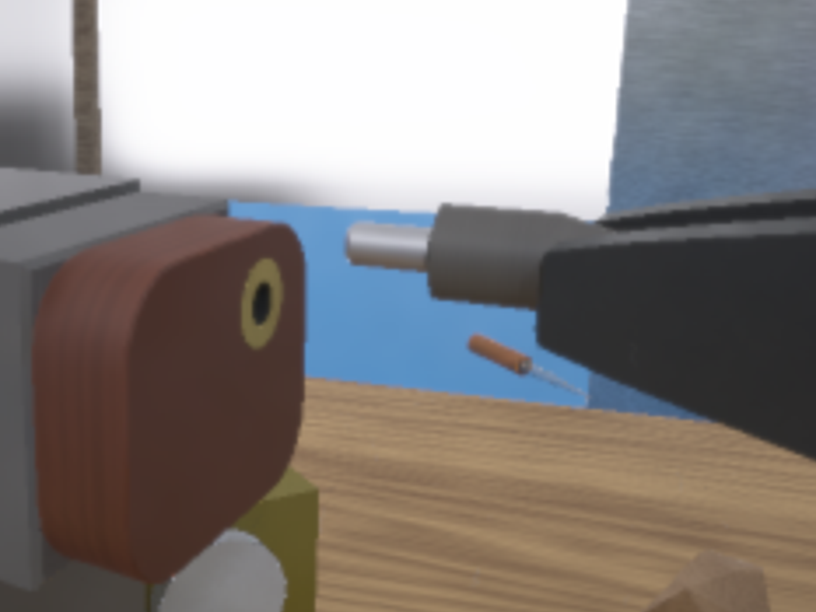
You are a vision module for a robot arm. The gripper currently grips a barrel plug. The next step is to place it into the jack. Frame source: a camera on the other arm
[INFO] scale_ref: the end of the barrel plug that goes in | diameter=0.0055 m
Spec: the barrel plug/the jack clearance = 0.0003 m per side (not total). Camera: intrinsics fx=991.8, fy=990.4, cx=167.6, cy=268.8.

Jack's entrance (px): (261, 303)
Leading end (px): (348, 242)
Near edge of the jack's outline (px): (251, 302)
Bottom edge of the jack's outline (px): (258, 326)
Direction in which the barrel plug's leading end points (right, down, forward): [-0.90, -0.10, 0.42]
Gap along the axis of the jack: 12 mm
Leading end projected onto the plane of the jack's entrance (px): (264, 233)
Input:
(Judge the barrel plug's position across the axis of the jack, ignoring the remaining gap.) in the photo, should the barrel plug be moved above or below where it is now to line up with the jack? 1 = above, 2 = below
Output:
2
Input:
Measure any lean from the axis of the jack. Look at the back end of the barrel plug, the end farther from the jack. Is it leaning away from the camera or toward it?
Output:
Away
